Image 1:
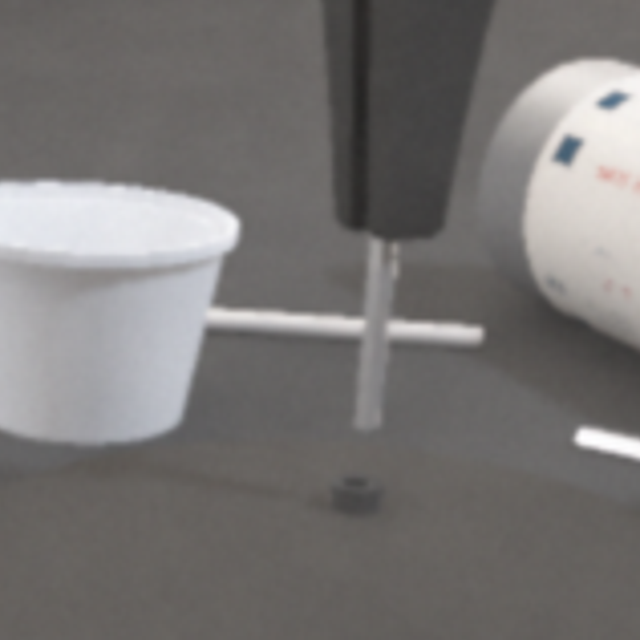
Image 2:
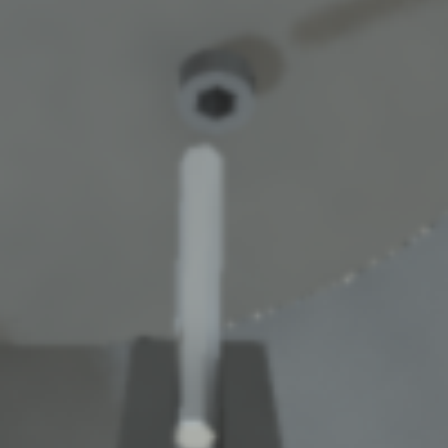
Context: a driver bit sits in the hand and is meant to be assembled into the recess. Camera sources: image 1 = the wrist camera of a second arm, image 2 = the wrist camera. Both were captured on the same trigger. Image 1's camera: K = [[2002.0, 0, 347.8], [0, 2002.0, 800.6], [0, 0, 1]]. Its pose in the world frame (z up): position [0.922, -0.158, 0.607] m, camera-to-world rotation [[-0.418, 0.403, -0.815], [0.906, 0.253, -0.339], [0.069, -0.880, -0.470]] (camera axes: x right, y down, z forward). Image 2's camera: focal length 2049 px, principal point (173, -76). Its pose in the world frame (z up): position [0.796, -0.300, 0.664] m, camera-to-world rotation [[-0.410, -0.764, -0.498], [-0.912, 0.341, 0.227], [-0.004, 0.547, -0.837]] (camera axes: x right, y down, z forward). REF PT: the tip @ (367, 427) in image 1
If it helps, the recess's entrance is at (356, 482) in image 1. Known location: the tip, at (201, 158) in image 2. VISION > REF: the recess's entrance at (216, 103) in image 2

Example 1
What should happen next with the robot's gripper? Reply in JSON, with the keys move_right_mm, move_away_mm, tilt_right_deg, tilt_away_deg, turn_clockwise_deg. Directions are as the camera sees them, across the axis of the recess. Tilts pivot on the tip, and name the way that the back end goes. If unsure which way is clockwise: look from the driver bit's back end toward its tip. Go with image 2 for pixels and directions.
{"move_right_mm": 1.3, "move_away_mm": 0.1, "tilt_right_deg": 1, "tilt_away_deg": 0, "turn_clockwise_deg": -18}
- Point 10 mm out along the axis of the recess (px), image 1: (362, 407)
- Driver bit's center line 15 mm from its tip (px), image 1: (377, 312)
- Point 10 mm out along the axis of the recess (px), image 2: (217, 176)
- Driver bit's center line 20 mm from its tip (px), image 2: (197, 324)
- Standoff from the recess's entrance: 7.7 mm
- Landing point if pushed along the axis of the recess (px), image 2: (201, 102)
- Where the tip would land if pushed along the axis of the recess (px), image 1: (362, 485)
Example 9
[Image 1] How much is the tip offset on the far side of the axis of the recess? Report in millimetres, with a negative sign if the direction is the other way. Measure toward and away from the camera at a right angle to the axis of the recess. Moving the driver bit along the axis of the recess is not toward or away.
-1.0
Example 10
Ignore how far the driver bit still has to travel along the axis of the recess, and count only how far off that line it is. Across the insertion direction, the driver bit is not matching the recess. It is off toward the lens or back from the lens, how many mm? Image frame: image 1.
Toward the lens, 1.0 mm.
